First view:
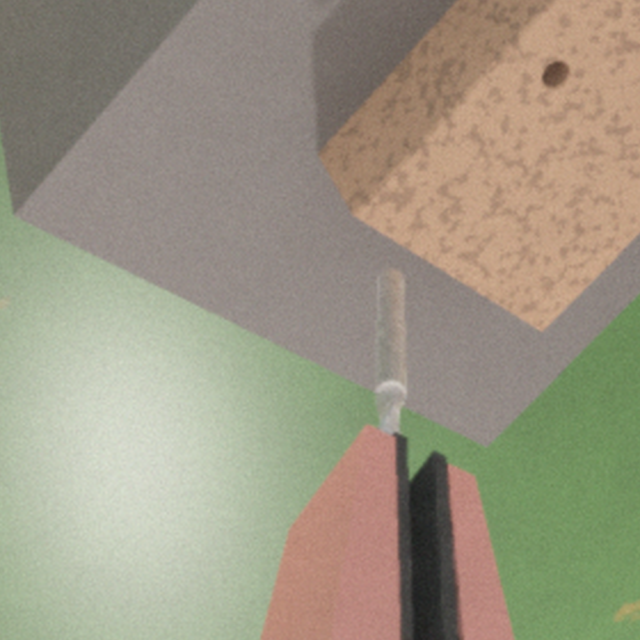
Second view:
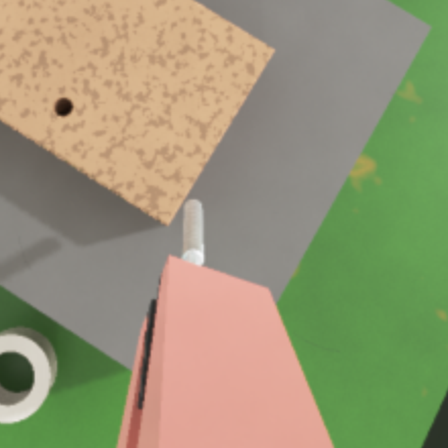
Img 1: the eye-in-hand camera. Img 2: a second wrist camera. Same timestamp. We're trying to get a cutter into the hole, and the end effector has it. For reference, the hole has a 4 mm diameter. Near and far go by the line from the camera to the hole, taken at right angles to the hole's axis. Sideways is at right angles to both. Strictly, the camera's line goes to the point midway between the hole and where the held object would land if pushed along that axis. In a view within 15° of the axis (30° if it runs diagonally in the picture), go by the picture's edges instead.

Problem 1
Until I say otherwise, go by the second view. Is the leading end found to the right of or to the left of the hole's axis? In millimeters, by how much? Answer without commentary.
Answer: right, 26.3 mm

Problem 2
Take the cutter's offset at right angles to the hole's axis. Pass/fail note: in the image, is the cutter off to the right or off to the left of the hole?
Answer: Off to the right

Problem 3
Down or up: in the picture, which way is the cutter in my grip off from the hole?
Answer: down

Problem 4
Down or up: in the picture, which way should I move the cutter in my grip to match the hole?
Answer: up

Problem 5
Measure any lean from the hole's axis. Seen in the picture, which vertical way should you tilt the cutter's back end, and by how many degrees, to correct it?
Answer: Up, 22°

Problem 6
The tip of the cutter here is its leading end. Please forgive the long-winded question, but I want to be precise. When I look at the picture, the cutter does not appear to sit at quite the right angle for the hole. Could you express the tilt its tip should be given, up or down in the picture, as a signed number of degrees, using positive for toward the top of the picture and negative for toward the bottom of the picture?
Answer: -22°
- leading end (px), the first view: [390, 278]
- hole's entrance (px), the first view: [556, 74]
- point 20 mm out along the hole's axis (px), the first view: [637, 156]
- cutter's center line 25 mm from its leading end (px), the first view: [391, 403]
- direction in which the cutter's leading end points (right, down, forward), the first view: [0.00, -0.39, 0.92]
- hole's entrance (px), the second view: [63, 106]
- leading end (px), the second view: [193, 207]
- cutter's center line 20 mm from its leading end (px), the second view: [193, 250]
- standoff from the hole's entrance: 7.5 mm
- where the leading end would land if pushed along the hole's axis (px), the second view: [190, 207]
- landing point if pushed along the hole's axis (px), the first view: [370, 244]

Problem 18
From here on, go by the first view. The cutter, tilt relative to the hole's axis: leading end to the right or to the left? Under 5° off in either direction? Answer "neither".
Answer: right
